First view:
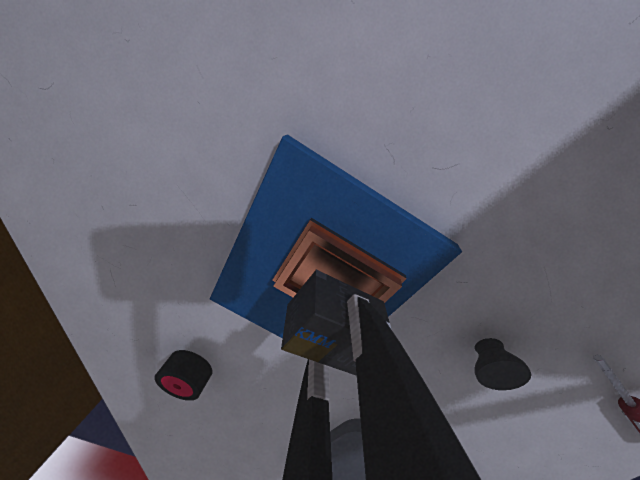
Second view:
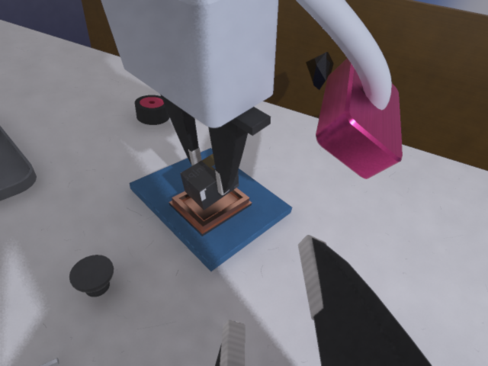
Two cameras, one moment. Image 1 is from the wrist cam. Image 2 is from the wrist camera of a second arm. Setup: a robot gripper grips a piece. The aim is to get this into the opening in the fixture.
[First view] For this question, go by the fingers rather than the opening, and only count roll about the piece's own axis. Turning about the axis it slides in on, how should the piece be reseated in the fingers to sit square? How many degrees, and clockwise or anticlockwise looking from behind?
2 degrees anticlockwise
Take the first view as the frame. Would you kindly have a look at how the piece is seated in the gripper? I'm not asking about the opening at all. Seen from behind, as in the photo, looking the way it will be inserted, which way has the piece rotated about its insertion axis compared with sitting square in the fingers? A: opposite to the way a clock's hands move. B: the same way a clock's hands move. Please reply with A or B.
B
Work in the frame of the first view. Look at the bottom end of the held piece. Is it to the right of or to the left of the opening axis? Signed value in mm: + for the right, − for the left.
2.1
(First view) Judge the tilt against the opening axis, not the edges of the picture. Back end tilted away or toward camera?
away
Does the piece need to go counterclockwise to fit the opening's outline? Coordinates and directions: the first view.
Yes
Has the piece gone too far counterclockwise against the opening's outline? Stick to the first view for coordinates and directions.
No
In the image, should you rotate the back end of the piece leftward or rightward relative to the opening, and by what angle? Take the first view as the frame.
Leftward, 10°
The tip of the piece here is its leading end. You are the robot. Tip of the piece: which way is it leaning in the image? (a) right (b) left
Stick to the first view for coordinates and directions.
b
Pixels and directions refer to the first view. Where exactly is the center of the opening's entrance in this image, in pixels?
[333, 286]
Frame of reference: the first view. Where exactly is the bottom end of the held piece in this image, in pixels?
[335, 302]
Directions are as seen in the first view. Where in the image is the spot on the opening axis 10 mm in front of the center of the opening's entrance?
[331, 299]
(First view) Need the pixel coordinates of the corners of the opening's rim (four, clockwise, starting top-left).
[313, 246], [384, 288], [351, 320], [287, 284]
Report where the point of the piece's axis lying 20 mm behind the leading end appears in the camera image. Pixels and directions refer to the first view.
[337, 339]
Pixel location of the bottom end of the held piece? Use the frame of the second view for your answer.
[212, 189]
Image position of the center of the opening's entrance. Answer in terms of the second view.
[211, 197]
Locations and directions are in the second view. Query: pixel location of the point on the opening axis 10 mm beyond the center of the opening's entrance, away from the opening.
[212, 189]
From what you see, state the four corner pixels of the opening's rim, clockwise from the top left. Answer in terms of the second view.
[181, 198], [218, 179], [240, 197], [204, 218]
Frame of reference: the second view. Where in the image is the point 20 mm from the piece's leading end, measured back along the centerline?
[209, 173]
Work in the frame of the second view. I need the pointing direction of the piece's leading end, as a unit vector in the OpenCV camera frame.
[0.01, 0.65, 0.76]
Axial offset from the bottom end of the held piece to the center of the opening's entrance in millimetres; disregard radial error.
12.4 mm
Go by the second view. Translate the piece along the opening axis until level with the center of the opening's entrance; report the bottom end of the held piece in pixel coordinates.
[211, 199]
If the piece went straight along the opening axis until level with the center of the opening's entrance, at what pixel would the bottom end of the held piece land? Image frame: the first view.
[338, 285]
